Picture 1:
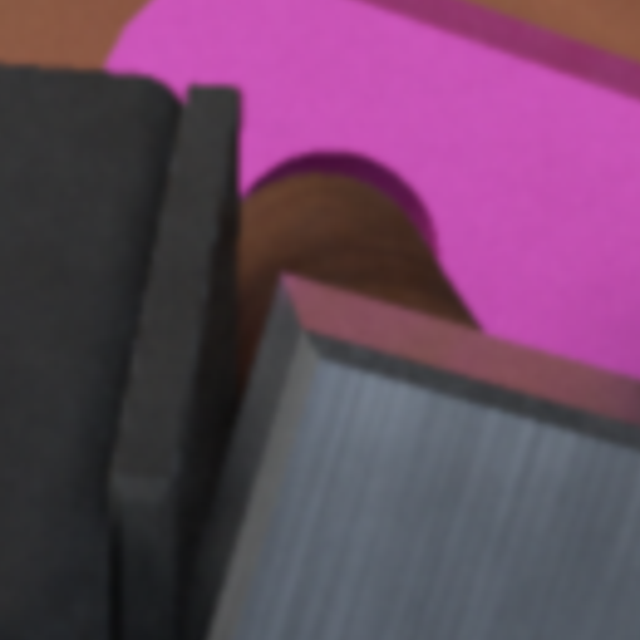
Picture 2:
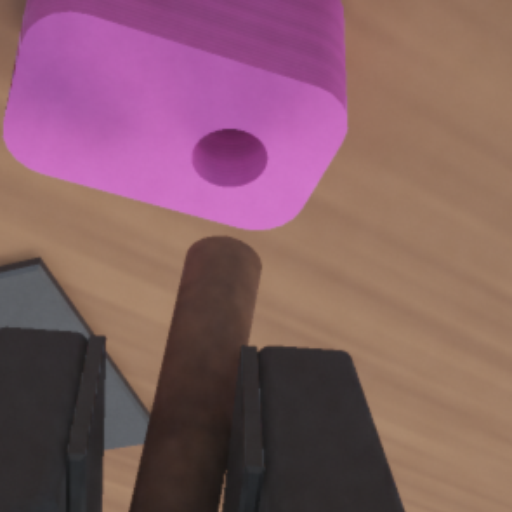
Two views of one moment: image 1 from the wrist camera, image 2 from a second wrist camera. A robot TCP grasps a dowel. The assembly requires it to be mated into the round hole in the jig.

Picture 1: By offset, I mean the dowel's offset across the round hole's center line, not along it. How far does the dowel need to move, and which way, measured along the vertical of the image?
1.1 mm toward the bottom
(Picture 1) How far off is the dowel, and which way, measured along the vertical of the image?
1.1 mm toward the top
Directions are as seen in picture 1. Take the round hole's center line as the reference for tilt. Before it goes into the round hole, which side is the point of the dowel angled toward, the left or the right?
It's angled toward the left.
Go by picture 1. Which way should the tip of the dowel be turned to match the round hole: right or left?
Right
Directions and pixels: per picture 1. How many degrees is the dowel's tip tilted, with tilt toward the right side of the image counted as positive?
-7°
